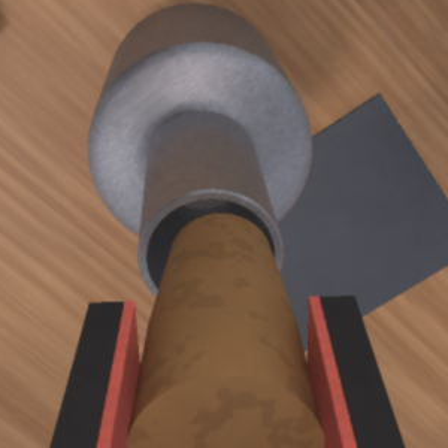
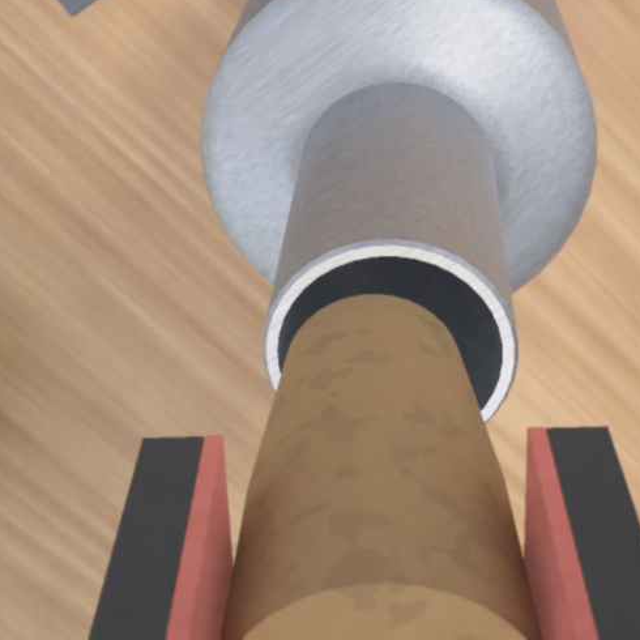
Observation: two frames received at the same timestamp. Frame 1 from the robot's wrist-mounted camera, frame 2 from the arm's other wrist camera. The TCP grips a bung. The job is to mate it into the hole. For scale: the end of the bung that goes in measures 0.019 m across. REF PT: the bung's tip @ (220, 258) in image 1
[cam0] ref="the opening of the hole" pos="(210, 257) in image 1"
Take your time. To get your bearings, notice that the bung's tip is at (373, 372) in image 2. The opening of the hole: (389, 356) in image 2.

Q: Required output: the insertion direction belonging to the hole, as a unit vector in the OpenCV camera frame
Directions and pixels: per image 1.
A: [-0.05, -0.35, 0.94]

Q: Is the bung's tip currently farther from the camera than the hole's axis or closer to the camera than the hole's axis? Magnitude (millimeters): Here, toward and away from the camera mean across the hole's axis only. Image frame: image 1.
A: Closer, 0.6 mm

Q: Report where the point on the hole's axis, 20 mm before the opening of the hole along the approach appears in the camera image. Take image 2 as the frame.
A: (384, 504)

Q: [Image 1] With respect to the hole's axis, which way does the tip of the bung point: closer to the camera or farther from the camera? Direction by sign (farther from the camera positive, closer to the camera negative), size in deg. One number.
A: -1

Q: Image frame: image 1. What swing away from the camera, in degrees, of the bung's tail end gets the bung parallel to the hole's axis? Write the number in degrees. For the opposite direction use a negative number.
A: -1

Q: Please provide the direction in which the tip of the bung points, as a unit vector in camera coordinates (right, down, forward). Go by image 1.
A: [0.00, -0.37, 0.93]

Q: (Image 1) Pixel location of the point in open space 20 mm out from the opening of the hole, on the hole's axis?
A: (218, 335)

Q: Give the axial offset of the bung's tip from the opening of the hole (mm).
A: 1.6 mm

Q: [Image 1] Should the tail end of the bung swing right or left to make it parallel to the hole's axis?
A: Right

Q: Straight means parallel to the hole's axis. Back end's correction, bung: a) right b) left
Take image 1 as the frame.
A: a

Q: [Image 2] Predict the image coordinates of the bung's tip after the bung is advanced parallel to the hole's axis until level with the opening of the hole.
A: (373, 362)

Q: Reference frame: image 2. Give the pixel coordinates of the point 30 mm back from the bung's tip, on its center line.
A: (380, 619)

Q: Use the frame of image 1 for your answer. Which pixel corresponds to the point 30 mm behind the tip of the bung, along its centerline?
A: (224, 397)

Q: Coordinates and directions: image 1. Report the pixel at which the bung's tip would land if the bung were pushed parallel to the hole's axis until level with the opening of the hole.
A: (219, 253)

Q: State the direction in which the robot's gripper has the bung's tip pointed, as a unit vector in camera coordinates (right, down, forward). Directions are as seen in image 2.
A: [0.00, -0.37, 0.93]

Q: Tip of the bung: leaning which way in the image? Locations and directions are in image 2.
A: Left

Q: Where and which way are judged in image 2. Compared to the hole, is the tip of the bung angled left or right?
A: Left.
